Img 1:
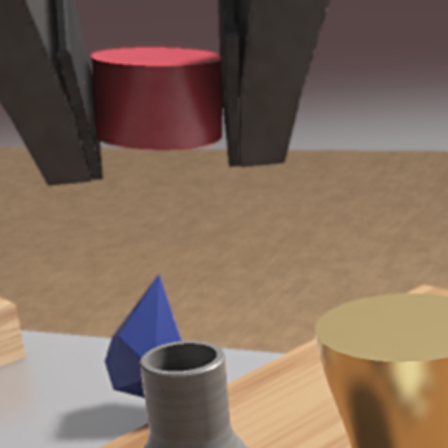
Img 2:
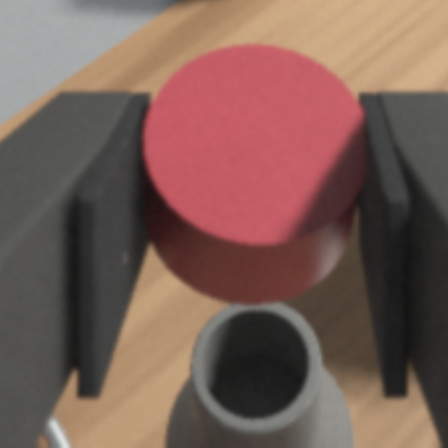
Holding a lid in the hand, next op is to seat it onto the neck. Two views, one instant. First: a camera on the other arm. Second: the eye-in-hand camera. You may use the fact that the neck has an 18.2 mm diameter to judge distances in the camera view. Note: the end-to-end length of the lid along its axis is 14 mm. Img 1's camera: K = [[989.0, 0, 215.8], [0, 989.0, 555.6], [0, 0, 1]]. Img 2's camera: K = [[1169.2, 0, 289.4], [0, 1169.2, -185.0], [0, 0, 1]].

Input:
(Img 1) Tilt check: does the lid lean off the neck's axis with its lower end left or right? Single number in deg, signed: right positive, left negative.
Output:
-6
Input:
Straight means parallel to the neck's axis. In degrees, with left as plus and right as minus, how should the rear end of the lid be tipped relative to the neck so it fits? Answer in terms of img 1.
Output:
+6°
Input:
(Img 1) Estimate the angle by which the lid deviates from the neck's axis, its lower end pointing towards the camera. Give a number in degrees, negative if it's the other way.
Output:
0
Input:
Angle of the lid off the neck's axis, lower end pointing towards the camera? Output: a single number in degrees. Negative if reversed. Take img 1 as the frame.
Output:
0
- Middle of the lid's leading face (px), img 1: (158, 137)
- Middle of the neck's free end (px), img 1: (182, 356)
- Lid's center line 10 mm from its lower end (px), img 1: (158, 78)
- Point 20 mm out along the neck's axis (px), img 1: (172, 263)
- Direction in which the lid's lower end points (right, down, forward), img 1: [-0.02, 0.83, 0.55]
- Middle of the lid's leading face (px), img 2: (248, 203)
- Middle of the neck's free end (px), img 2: (255, 362)
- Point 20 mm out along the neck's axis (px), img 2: (252, 298)
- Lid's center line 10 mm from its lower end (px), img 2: (255, 155)
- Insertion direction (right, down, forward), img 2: [0.00, 0.73, 0.68]
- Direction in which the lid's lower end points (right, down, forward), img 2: [-0.10, 0.73, 0.67]
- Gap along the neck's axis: 44 mm
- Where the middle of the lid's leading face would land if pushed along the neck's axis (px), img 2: (256, 362)
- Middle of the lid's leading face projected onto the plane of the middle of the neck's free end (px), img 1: (182, 356)
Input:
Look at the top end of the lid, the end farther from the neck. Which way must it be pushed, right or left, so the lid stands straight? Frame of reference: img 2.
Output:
Left
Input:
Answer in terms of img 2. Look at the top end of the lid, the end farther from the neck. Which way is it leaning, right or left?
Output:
Right
